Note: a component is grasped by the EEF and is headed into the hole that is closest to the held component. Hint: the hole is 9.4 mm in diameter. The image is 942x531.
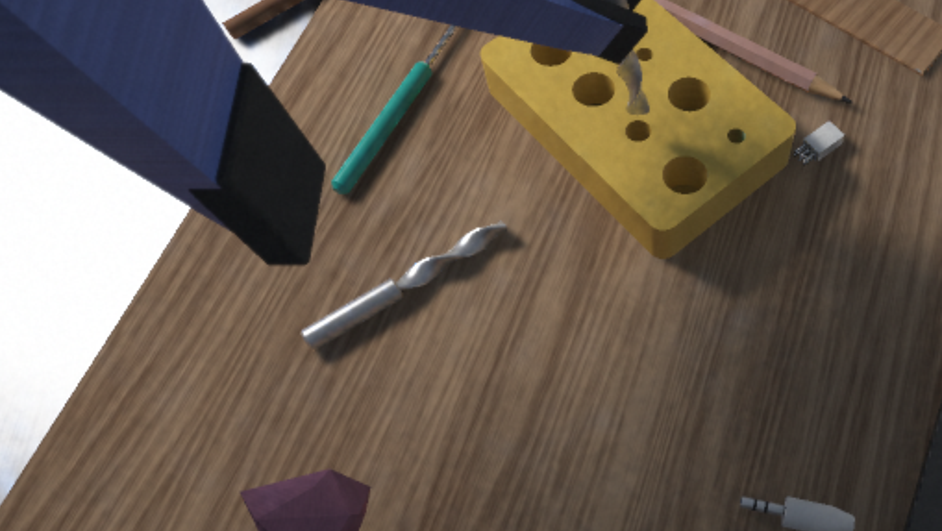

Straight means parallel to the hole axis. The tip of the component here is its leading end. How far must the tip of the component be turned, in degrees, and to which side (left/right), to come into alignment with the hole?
7 degrees, left
